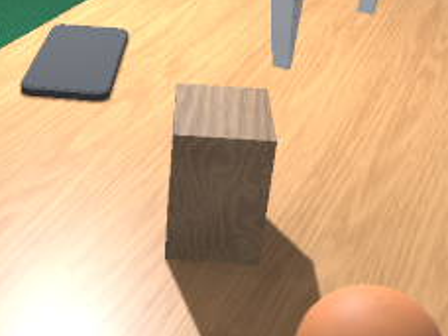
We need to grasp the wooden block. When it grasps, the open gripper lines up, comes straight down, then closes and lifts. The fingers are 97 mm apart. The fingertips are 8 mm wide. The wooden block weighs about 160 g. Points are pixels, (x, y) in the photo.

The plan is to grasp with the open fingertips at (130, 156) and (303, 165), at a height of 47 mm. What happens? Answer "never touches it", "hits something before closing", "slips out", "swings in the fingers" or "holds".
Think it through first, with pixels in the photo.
Way in: clear.
The fingers overlap it by 31 mm from their tips.
Width at the pads: 52 mm
Once gripped, the pads press on it head-on.
Weight: about 160 g
Center of mass: (216, 172), 2 mm horizontally from the middle of where it's gripped
The pads can hold that.
Answer: holds
